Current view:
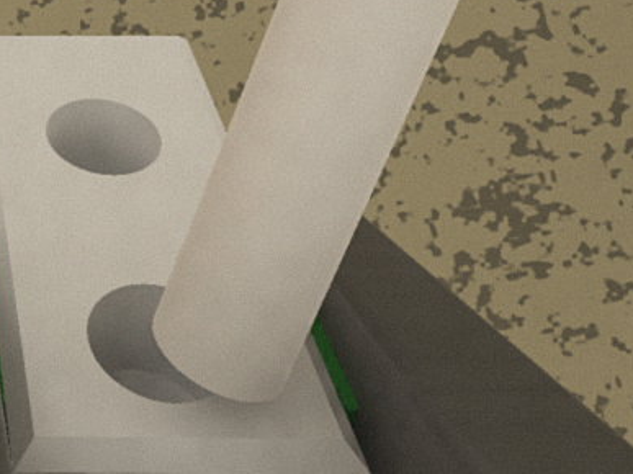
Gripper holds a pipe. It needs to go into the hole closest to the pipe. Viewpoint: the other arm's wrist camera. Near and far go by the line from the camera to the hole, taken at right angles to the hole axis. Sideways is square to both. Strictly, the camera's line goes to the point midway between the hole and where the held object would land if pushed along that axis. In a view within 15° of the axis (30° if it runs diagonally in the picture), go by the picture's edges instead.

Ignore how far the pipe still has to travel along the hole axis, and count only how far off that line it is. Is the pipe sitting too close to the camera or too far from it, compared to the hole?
Too close
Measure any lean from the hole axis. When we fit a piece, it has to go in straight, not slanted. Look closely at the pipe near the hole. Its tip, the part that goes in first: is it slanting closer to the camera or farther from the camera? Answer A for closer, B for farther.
A
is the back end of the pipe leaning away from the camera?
yes
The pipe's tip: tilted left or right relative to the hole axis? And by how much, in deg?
left, 9.1 degrees
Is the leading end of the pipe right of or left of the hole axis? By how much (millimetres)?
right, 4.4 mm
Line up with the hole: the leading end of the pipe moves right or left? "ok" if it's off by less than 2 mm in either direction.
left
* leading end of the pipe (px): (217, 349)
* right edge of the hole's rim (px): (232, 363)
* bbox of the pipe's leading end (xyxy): [152, 302, 284, 401]
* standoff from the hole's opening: 3.2 mm
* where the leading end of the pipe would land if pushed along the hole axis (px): (211, 377)
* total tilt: 16.5 degrees
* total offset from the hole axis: 4.8 mm
